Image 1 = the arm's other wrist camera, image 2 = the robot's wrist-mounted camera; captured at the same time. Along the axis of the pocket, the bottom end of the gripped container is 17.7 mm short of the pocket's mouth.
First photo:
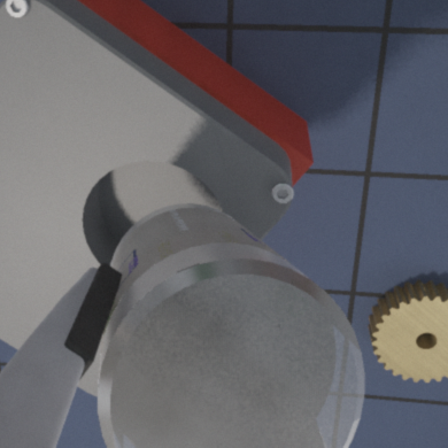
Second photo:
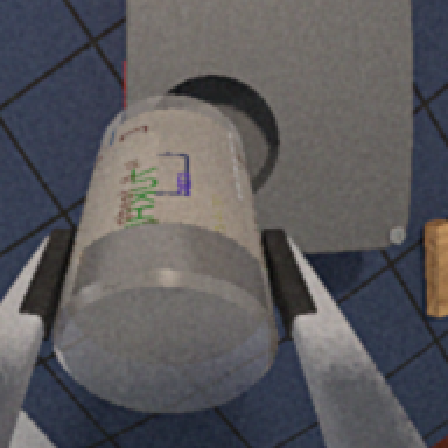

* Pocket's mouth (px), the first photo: (153, 229)
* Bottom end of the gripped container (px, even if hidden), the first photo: (185, 278)
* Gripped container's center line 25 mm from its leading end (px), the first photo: (196, 303)
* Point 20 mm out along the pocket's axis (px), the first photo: (139, 262)
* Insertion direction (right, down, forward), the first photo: [0.12, -0.38, 0.92]
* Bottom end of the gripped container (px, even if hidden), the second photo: (171, 157)
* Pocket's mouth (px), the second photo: (212, 143)
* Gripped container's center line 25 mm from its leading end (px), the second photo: (170, 205)
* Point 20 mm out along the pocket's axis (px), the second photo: (217, 149)
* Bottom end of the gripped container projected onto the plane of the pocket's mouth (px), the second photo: (171, 151)
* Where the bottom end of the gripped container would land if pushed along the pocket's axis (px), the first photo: (193, 247)
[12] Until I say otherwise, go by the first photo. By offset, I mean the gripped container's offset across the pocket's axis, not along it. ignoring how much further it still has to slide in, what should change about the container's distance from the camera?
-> make it closer
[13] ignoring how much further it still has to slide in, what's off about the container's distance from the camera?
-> it's too far
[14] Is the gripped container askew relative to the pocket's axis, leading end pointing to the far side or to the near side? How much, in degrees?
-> Far side, 22 degrees
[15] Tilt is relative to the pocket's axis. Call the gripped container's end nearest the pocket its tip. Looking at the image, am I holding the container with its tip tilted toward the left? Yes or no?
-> Yes
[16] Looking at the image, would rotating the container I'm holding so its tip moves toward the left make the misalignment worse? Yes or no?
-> Yes
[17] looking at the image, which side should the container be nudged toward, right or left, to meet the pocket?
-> left
